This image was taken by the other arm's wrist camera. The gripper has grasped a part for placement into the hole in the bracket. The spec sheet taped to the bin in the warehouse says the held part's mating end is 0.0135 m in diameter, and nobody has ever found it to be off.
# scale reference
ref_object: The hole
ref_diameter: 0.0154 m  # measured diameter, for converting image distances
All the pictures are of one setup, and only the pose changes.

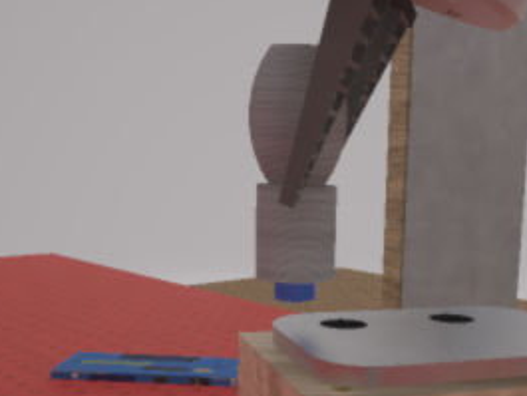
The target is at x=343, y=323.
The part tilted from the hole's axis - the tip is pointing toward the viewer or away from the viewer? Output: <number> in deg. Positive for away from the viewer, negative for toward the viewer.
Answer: 0
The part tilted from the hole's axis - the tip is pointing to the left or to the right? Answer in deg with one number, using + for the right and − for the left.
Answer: 0
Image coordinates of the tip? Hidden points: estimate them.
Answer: x=294, y=298
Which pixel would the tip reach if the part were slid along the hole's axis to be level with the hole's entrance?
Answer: x=294, y=320

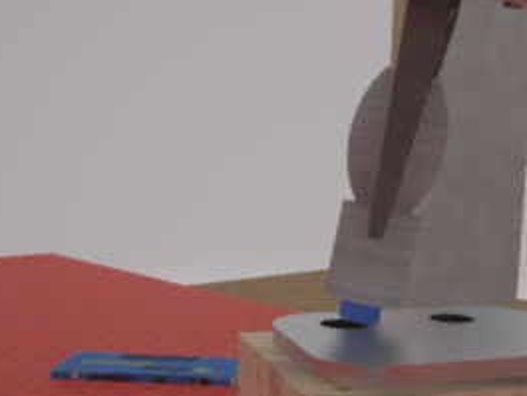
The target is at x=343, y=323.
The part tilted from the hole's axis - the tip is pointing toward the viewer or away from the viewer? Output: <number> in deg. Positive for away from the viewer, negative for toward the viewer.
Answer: -2
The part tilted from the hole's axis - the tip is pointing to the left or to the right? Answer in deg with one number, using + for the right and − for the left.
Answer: -11
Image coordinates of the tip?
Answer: x=358, y=319
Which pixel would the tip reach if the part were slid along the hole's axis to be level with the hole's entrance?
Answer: x=357, y=324

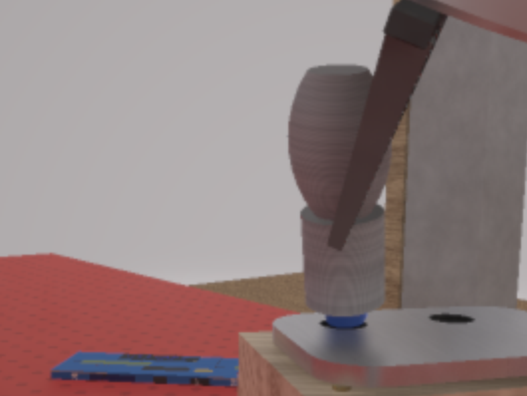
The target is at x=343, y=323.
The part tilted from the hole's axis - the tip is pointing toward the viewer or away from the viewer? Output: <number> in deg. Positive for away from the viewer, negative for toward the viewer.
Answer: 14
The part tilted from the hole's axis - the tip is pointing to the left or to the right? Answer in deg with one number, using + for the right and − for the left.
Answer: 3
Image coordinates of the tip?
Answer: x=345, y=318
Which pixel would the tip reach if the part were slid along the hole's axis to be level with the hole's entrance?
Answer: x=345, y=324

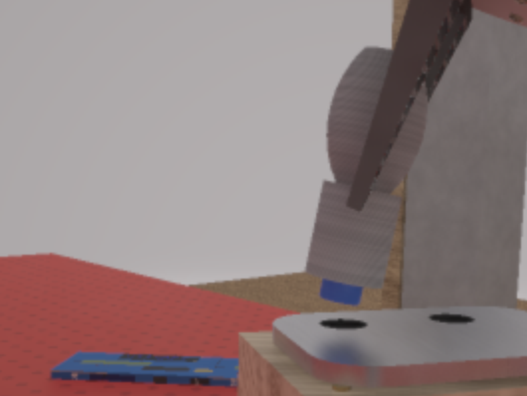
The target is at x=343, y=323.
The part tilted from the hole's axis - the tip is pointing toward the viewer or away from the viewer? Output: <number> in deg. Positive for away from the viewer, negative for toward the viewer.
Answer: -3
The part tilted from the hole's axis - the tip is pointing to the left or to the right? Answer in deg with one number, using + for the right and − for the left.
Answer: -10
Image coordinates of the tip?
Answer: x=339, y=300
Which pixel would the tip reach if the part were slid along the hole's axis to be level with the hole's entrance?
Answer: x=338, y=323

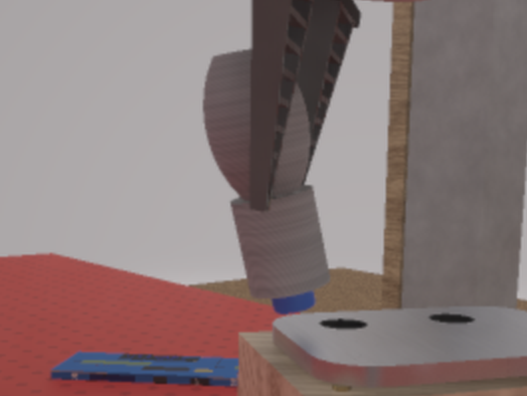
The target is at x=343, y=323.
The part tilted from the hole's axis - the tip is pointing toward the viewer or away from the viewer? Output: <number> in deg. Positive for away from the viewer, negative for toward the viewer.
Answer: 4
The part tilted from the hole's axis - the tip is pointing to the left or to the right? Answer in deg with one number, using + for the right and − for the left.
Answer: 12
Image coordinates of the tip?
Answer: x=295, y=307
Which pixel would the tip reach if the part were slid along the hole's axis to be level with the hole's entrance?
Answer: x=294, y=325

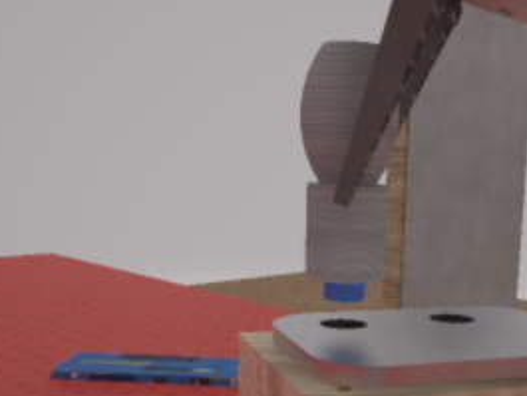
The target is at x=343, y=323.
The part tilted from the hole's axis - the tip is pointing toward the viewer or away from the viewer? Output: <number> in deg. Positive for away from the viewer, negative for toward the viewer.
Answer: 0
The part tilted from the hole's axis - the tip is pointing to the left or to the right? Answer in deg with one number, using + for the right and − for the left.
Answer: 0
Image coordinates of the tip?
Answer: x=344, y=298
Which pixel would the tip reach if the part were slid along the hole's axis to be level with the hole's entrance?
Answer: x=343, y=323

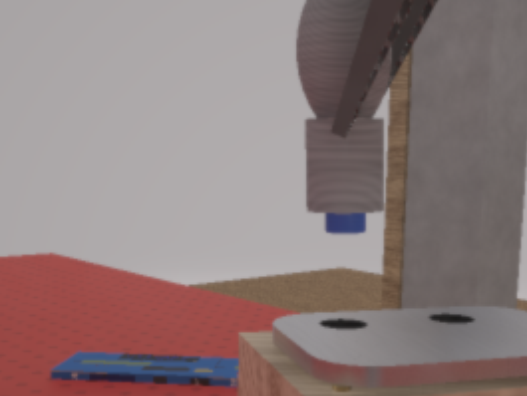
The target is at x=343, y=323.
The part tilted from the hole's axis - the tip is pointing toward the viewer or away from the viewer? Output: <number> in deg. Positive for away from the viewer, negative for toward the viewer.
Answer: 0
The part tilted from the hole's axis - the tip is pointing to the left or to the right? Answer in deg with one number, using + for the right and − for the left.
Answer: 2
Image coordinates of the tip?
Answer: x=345, y=232
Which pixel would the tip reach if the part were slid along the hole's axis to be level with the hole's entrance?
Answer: x=343, y=315

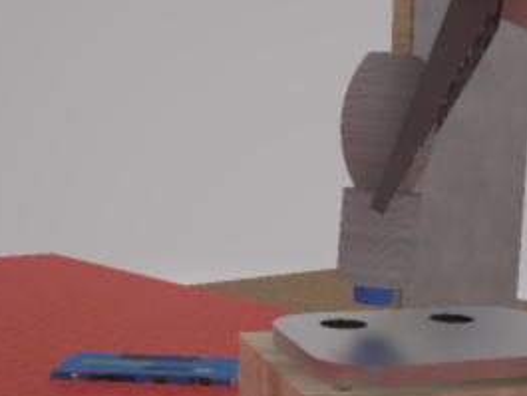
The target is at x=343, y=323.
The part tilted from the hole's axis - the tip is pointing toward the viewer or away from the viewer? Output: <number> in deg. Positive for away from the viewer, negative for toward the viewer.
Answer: 0
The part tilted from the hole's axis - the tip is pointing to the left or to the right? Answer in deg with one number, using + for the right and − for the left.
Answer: -3
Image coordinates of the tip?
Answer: x=372, y=301
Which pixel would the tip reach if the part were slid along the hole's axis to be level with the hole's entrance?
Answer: x=371, y=320
